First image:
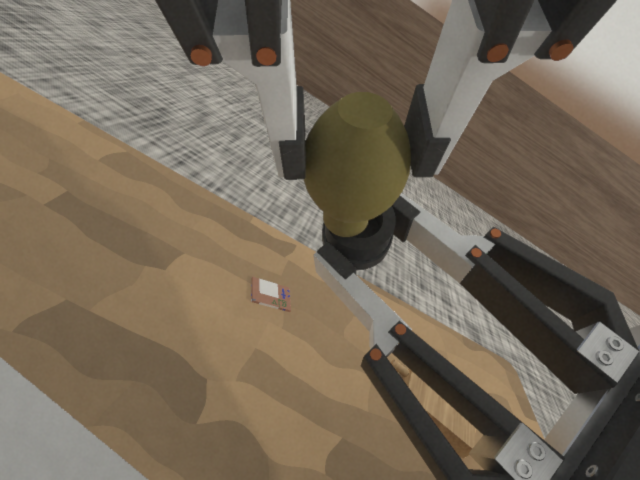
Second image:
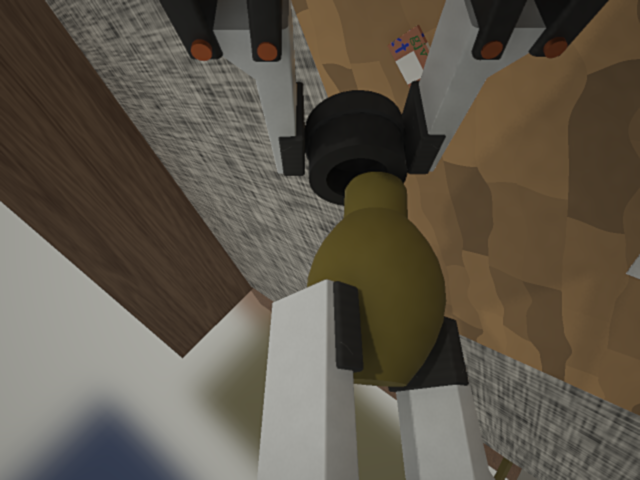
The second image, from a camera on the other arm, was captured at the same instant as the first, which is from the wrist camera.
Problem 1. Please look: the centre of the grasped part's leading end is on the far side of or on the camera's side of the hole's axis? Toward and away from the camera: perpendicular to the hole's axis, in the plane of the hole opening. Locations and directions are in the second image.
far side
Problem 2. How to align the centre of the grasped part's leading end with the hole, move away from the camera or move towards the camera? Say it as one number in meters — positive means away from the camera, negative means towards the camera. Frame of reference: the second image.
-0.005
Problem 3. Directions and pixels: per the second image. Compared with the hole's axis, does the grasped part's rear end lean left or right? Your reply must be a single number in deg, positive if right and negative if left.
-6
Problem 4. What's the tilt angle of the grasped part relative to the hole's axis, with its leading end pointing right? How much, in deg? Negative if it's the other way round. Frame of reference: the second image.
6
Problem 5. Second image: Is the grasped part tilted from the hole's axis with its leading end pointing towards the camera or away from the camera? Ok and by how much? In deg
towards, 2°
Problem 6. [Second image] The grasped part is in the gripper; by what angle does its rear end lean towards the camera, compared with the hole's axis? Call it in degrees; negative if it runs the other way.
-2
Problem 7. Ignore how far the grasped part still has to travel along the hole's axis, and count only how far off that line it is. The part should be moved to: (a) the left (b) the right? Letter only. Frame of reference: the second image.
a
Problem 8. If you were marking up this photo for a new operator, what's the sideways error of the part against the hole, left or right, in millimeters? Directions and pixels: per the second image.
Right, 6 mm
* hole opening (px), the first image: (360, 217)
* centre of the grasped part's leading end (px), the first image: (345, 219)
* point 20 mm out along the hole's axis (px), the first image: (365, 195)
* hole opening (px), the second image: (357, 179)
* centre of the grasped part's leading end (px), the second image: (375, 188)
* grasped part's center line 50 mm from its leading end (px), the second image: (373, 328)
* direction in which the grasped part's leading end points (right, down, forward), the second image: [0.08, -0.89, 0.44]
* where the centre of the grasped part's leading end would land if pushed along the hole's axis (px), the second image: (375, 185)
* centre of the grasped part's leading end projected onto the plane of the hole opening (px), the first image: (344, 220)
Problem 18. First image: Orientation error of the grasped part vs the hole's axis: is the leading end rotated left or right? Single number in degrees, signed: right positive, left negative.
-1
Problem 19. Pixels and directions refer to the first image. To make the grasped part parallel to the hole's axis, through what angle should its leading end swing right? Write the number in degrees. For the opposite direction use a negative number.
1
